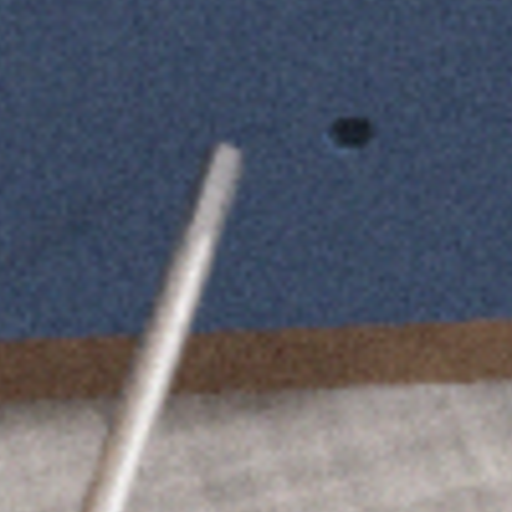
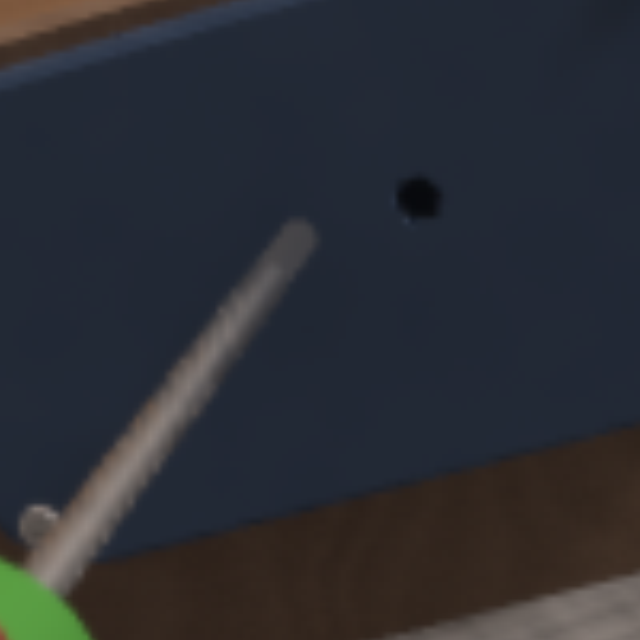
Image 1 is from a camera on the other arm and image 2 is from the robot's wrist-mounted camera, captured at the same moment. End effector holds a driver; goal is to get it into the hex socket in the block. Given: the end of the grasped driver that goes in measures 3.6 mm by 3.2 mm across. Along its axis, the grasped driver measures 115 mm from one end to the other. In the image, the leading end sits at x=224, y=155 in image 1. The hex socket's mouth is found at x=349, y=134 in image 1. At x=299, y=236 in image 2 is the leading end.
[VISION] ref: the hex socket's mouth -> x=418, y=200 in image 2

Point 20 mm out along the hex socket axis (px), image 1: x=371, y=307
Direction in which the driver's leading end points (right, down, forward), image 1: [0.27, -0.76, 0.59]
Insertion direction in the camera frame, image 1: [-0.05, -0.72, 0.69]
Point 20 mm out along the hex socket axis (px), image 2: x=428, y=250
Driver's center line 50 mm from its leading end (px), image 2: x=103, y=501
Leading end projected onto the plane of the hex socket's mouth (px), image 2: x=299, y=231
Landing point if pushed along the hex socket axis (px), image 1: x=223, y=138

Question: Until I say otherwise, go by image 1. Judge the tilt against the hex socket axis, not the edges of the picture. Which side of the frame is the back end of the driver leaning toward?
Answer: Left

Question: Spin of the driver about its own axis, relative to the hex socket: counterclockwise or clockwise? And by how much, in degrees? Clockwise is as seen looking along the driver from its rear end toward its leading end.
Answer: Can't tell exactly from this view: probably between 28° clockwise and 9° counterclockwise. I'd look again from closer, or from another side.

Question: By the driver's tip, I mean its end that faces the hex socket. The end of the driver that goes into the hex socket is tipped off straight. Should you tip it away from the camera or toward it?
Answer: away

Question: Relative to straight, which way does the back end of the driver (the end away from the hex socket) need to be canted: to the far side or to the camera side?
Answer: Camera side

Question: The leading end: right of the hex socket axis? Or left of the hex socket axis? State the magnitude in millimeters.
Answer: Left, 10.8 mm
